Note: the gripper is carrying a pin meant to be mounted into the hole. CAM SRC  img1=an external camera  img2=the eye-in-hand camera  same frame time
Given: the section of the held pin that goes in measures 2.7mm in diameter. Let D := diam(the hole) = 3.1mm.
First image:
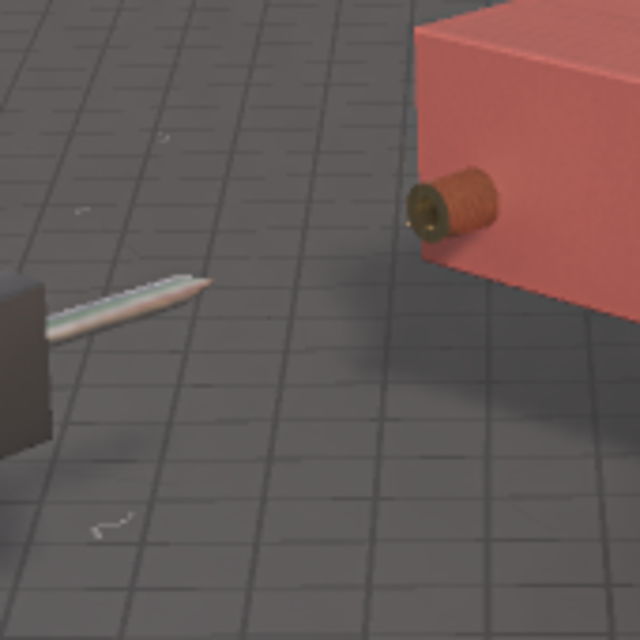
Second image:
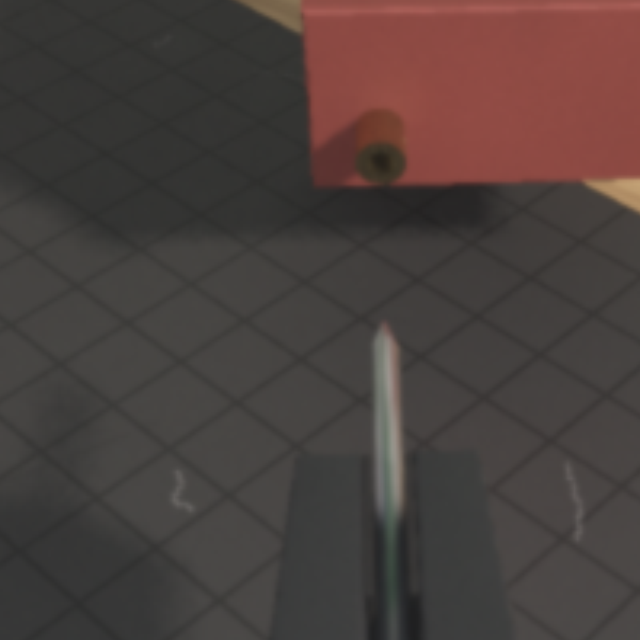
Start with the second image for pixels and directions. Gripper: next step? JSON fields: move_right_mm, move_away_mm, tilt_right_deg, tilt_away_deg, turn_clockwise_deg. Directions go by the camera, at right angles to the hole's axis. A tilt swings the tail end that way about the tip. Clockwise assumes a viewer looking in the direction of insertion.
{"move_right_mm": 0.2, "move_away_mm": 0.0, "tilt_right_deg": 0, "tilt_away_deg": 0, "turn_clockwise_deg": 0}
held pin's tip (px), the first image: (211, 280)
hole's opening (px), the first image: (427, 213)
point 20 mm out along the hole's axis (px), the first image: (272, 262)
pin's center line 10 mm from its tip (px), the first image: (127, 307)
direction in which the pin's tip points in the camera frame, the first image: [0.75, -0.17, 0.64]
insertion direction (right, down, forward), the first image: [0.75, -0.17, 0.64]
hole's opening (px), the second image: (380, 163)
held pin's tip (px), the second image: (383, 322)
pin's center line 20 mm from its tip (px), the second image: (388, 468)
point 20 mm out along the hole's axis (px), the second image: (384, 276)
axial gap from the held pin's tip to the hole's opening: 27.3 mm
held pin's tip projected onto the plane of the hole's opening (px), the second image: (379, 163)
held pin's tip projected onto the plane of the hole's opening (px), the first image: (426, 212)

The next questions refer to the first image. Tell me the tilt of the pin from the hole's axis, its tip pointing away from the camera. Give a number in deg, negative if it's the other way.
0.1
